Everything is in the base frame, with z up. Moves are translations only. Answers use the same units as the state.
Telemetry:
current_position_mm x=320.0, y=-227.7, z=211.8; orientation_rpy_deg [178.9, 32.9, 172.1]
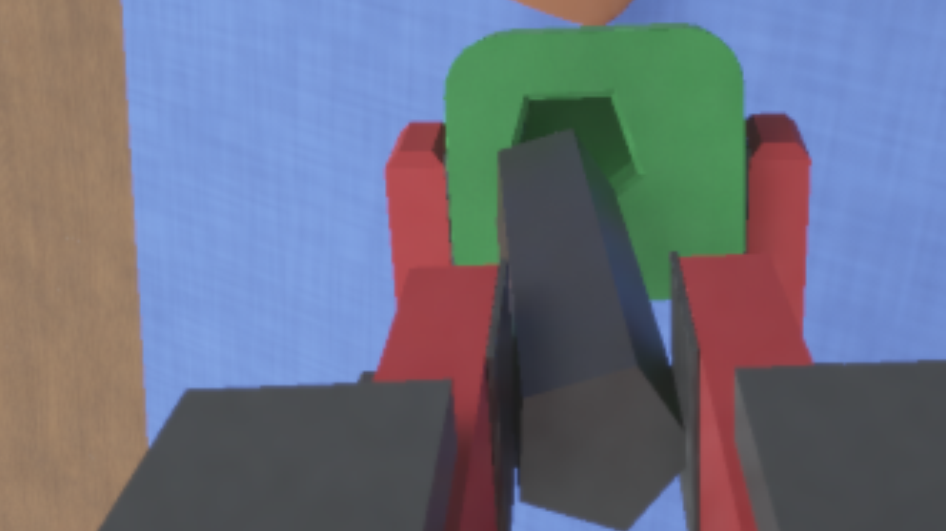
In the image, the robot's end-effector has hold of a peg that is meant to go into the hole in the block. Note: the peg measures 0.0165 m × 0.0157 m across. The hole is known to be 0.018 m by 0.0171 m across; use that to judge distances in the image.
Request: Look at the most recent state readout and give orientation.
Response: [178.9, 32.9, 172.1]
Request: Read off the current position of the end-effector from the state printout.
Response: x=320.0, y=-227.7, z=211.8
